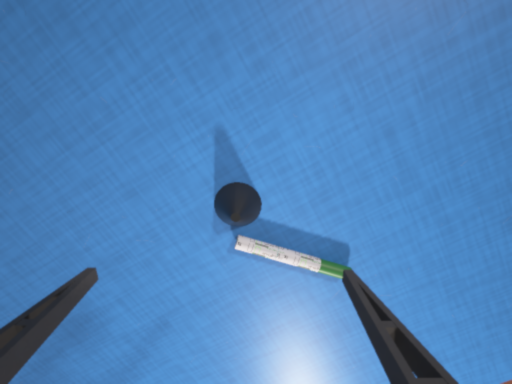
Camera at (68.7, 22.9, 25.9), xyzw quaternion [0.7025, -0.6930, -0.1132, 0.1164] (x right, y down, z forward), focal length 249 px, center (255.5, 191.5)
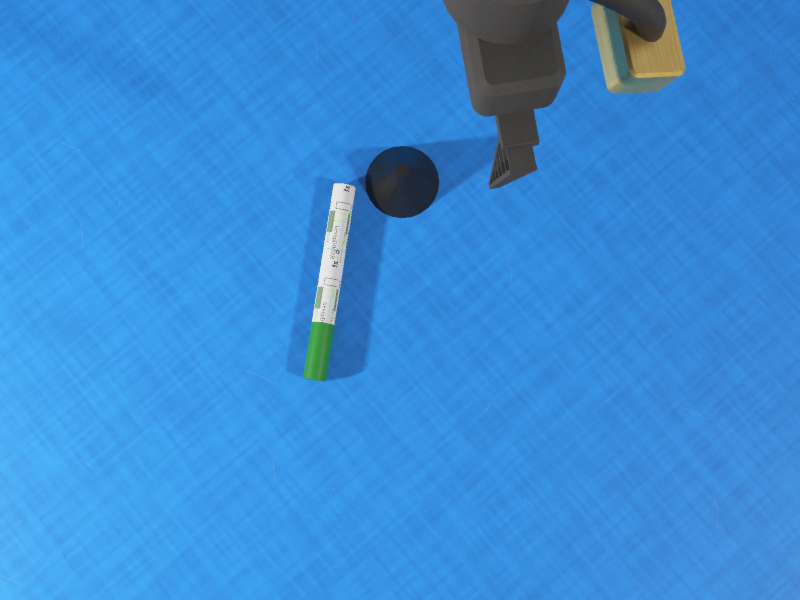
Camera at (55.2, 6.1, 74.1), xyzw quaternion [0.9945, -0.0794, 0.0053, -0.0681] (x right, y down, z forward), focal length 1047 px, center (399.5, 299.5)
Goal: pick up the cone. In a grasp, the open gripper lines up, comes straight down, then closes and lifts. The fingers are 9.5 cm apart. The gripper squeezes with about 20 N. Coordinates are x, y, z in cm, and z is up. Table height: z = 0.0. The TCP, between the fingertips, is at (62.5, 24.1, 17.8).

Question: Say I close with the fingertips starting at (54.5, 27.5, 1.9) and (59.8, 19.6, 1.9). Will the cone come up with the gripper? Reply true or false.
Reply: false
